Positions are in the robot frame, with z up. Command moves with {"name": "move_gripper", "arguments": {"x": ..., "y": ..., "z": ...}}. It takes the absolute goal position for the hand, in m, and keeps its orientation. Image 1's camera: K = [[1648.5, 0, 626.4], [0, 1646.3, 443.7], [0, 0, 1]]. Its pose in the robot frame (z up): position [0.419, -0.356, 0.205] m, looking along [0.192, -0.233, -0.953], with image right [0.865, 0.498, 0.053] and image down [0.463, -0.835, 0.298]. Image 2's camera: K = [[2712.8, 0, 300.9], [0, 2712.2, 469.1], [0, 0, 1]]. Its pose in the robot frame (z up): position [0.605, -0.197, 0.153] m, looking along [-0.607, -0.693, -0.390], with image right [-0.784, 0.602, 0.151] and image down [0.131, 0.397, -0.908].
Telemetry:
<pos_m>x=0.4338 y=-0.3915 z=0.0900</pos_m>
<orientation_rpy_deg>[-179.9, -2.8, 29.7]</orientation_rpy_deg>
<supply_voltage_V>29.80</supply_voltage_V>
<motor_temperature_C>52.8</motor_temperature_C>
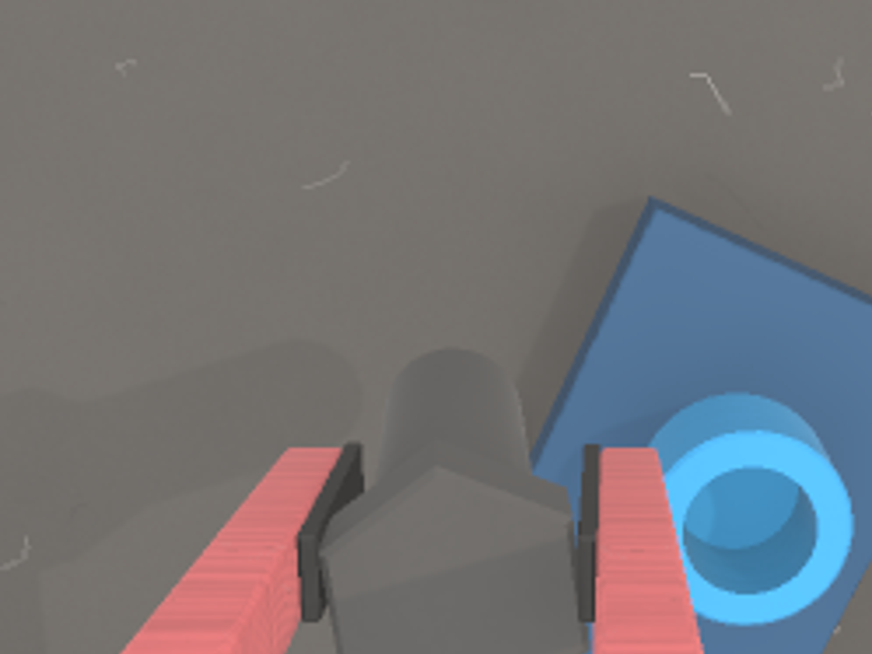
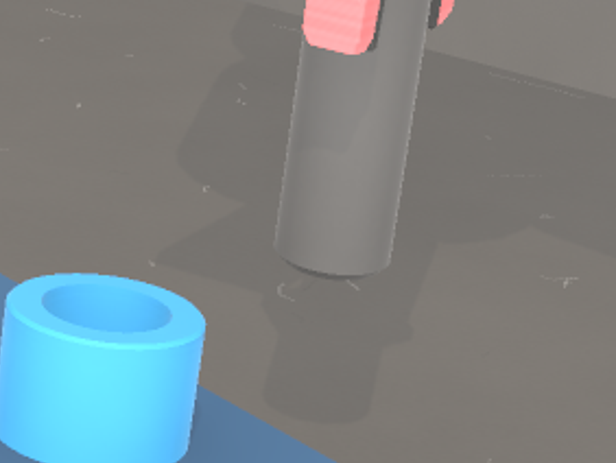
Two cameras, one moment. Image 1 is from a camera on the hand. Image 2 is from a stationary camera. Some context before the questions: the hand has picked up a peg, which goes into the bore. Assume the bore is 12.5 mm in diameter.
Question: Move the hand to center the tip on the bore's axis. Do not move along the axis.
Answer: {"name": "move_gripper", "arguments": {"x": 0.4630, "y": -0.3888, "z": 0.0900}}
